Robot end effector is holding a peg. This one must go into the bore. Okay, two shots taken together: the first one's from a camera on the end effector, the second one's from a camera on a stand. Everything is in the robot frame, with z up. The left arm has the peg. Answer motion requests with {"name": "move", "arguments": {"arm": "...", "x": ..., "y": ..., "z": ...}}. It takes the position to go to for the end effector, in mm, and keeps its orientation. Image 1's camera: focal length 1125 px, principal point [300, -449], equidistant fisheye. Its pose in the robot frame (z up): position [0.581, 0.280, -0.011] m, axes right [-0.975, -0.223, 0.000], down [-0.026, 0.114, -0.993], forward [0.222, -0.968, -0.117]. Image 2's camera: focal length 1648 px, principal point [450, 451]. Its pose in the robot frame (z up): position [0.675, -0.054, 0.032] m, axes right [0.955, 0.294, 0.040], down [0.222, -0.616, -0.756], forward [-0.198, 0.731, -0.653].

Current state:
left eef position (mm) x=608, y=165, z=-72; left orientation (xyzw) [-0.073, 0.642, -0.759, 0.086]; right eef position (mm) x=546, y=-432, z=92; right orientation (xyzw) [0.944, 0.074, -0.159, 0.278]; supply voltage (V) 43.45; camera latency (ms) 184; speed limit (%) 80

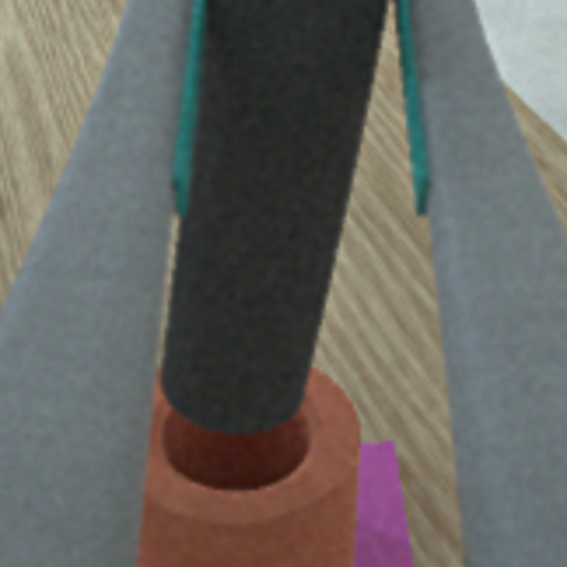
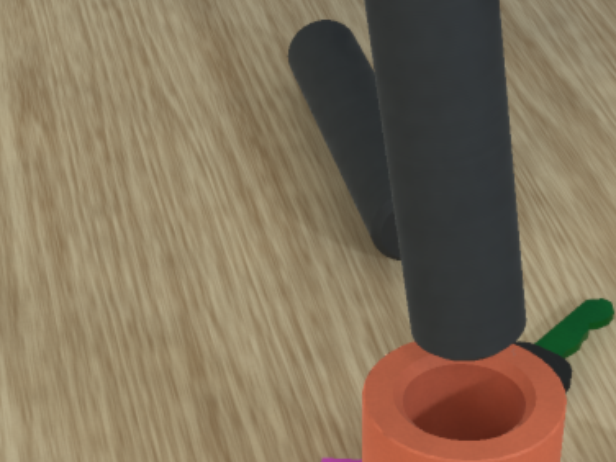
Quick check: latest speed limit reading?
80%
